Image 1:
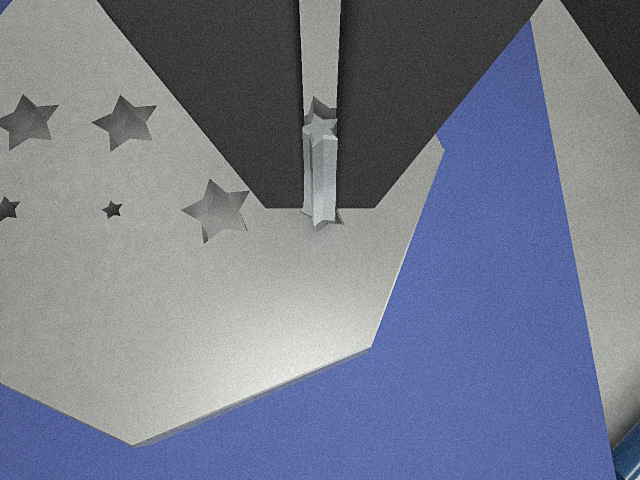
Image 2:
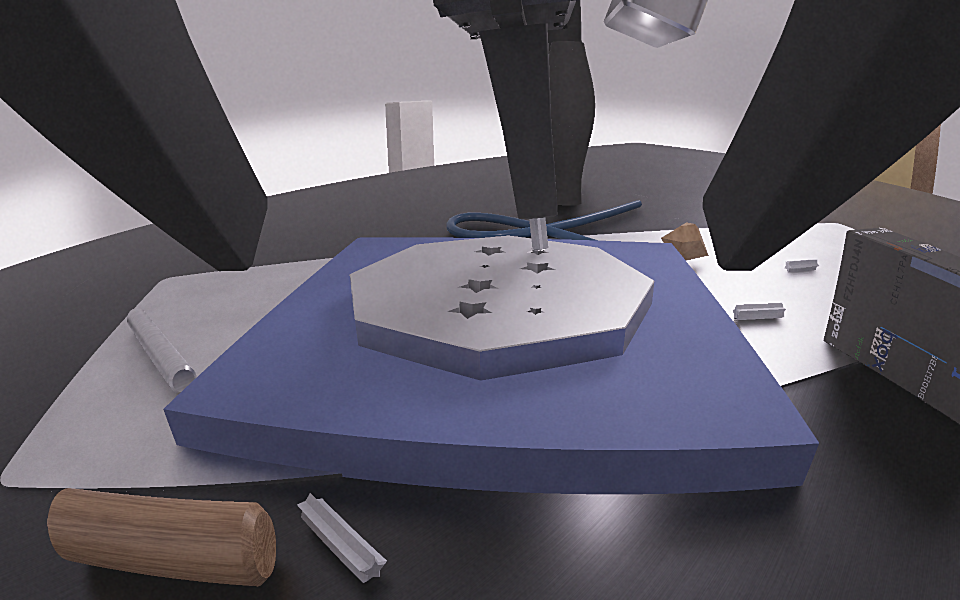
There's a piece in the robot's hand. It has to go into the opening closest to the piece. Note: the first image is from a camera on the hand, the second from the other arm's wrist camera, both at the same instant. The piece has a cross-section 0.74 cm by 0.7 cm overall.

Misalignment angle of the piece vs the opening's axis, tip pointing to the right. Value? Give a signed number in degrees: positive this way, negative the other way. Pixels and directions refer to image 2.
7
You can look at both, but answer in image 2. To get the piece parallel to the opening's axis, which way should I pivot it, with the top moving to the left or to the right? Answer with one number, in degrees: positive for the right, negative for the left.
7
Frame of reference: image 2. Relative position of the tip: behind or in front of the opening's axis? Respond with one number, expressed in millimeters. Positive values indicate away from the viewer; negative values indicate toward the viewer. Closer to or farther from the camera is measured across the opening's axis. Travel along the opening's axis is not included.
-1
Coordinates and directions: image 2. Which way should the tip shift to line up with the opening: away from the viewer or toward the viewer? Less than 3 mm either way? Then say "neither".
neither
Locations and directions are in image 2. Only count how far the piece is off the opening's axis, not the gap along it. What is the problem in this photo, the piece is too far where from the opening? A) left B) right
B
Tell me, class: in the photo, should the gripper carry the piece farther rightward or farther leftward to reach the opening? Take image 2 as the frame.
It should carry it farther leftward.
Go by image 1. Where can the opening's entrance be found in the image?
(324, 210)
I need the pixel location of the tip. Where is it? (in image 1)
(319, 212)
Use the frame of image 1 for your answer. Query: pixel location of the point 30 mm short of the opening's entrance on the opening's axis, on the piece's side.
(327, 136)
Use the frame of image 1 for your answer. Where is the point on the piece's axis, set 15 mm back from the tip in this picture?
(319, 172)
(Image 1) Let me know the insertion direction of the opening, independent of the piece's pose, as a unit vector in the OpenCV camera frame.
[-0.01, 0.35, 0.94]
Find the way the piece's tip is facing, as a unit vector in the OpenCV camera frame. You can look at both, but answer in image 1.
[0.00, 0.45, 0.89]
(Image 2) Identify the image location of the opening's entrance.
(538, 251)
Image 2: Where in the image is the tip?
(540, 248)
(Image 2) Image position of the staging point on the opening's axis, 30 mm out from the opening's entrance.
(538, 188)
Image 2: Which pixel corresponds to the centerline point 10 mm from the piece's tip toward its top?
(538, 228)
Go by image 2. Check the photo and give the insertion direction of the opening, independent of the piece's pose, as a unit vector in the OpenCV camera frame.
[0.02, 0.92, 0.38]
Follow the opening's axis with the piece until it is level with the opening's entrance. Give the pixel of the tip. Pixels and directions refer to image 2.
(540, 252)
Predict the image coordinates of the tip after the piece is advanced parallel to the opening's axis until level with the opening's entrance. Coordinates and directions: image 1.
(319, 215)
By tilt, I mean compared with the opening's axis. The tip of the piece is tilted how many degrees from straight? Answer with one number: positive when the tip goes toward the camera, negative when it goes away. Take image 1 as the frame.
+7°
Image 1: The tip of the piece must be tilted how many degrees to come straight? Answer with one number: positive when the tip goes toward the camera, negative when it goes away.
-7°
